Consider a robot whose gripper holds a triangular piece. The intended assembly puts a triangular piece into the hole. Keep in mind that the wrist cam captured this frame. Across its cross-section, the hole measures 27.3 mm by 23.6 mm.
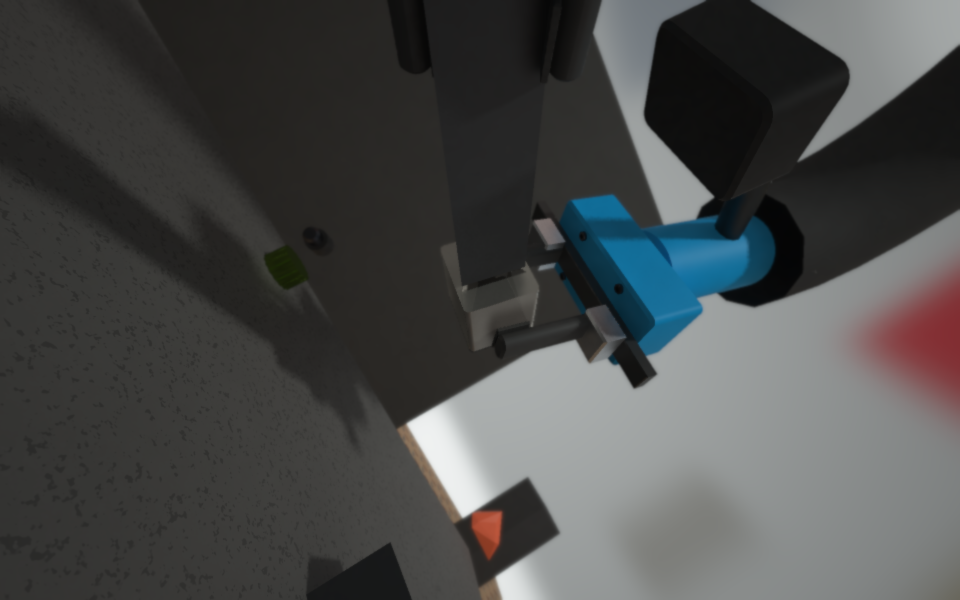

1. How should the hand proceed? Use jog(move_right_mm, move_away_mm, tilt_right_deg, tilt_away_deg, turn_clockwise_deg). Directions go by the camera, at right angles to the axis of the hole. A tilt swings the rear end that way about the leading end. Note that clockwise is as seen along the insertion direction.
jog(0.2, -0.1, 0, 0, 0)
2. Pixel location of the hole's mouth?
(487, 267)
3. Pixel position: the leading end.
(487, 262)
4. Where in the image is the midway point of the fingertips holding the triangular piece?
(491, 60)
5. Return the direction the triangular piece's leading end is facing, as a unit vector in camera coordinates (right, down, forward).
[0.04, 0.54, 0.84]
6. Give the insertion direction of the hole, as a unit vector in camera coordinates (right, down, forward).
[0.04, 0.54, 0.84]
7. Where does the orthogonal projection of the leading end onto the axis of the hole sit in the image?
(487, 262)
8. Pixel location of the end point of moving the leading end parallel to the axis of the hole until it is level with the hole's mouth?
(487, 266)
